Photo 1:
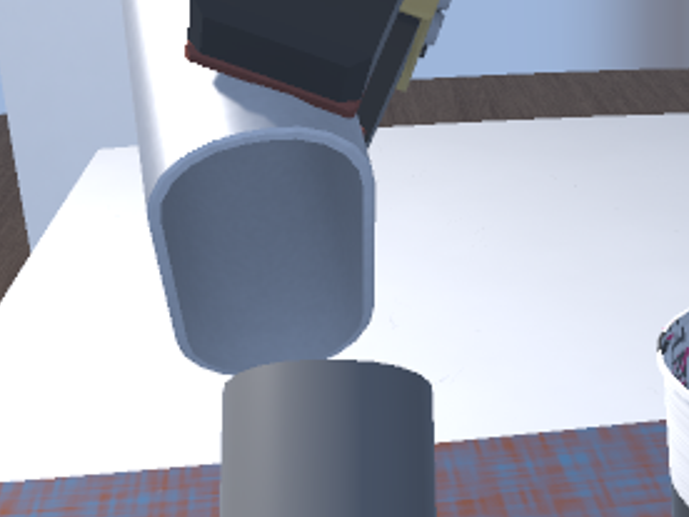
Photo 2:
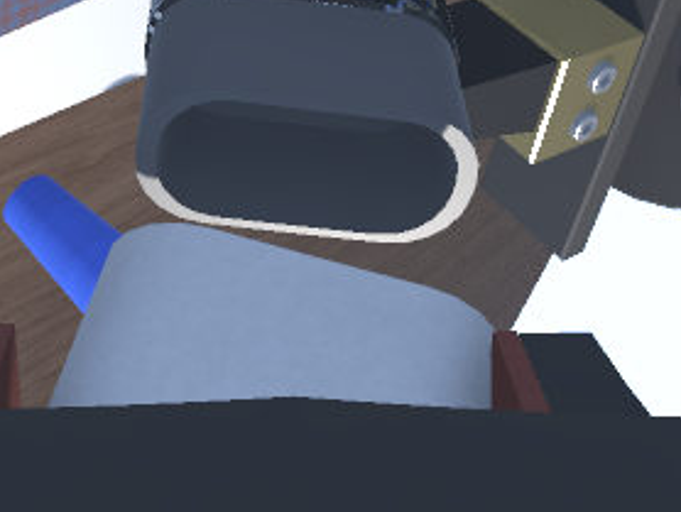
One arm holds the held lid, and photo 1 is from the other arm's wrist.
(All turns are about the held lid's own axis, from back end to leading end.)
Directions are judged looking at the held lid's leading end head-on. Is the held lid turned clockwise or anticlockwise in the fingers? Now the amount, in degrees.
Anticlockwise, 7°
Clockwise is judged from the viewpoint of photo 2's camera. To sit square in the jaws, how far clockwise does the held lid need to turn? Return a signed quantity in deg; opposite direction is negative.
-7
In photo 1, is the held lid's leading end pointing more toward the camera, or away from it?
Toward
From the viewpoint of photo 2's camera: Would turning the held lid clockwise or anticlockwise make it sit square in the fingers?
Anticlockwise
